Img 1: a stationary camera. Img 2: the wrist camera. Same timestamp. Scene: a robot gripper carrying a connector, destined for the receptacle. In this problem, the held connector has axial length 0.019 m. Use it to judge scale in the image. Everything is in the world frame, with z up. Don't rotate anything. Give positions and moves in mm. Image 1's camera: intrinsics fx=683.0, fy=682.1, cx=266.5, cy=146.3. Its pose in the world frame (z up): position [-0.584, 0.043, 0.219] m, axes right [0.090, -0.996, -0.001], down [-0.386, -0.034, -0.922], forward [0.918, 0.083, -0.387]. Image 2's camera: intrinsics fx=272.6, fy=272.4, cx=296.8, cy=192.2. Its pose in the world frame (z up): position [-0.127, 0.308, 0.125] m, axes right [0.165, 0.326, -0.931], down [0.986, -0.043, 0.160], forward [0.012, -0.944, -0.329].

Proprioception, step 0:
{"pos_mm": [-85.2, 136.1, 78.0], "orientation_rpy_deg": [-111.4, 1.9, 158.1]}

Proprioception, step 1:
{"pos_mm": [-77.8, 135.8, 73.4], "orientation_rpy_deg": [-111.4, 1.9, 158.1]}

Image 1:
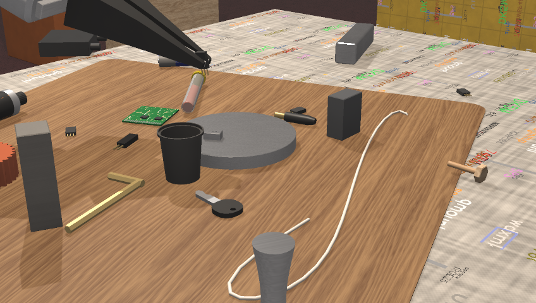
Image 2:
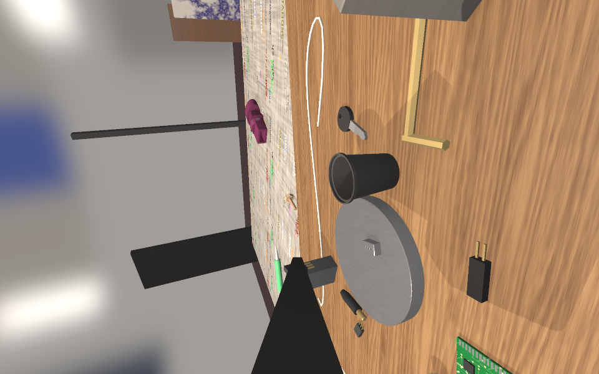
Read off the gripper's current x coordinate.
-77.8

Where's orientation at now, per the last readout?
[-111.4, 1.9, 158.1]

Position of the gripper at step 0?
[-85.2, 136.1, 78.0]
